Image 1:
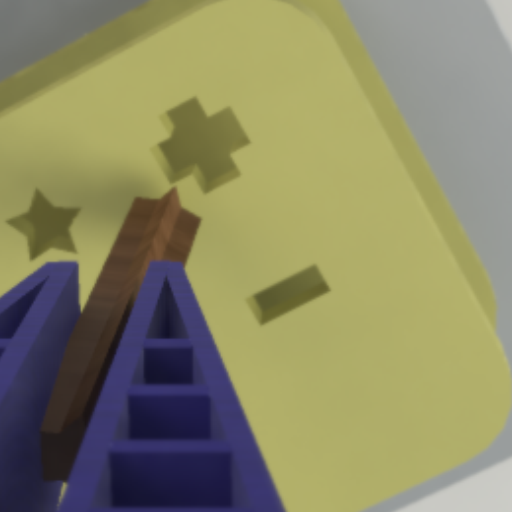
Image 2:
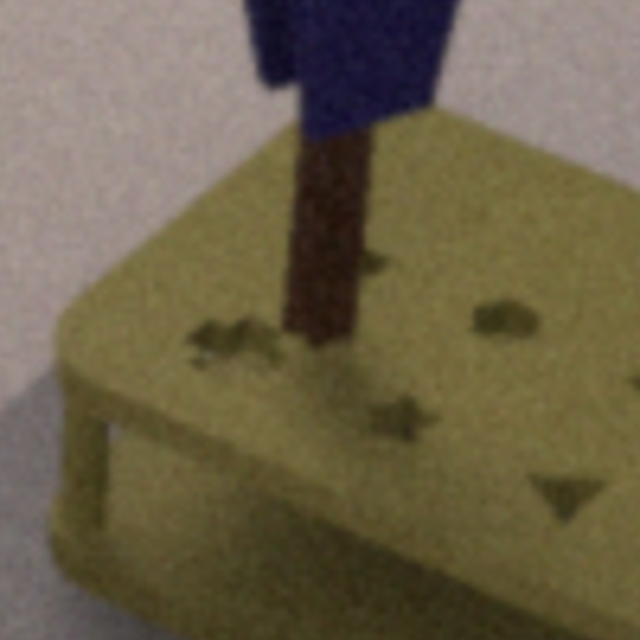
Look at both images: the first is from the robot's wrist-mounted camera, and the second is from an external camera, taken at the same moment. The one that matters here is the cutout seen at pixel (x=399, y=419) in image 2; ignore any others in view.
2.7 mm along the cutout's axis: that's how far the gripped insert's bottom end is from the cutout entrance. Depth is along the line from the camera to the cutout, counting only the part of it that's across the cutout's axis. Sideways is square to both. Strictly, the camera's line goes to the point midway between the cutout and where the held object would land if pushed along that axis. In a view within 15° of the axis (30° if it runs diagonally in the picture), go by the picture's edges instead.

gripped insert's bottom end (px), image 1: [165, 217]
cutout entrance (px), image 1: [46, 226]
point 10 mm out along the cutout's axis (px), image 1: [30, 256]
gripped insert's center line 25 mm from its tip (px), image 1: [132, 300]
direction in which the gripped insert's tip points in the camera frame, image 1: [0.06, -0.37, 0.93]
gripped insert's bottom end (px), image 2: [319, 329]
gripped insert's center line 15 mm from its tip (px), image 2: [330, 218]
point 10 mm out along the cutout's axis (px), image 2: [404, 345]
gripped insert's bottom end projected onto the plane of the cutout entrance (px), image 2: [318, 349]
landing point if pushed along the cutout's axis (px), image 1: [168, 210]
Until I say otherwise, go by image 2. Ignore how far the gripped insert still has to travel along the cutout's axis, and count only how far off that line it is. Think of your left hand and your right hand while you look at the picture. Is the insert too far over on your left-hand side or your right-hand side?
It's too far over on the left-hand side.
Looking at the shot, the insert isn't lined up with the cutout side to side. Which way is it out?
Left
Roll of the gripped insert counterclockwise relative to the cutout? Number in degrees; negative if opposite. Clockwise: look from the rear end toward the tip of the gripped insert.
-29
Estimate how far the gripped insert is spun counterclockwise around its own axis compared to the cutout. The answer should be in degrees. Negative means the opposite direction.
-29
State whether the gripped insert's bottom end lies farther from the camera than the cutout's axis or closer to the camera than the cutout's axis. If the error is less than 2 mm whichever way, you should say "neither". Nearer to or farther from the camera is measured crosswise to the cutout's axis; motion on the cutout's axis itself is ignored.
farther
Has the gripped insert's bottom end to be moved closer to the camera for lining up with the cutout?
yes
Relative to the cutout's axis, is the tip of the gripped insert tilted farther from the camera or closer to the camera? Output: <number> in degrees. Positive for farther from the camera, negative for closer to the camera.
+1
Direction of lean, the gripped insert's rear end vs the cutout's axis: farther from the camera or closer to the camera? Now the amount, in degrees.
1° closer
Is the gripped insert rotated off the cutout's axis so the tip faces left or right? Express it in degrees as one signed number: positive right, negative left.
-2
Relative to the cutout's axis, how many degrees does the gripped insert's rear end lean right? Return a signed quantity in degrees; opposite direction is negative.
+2
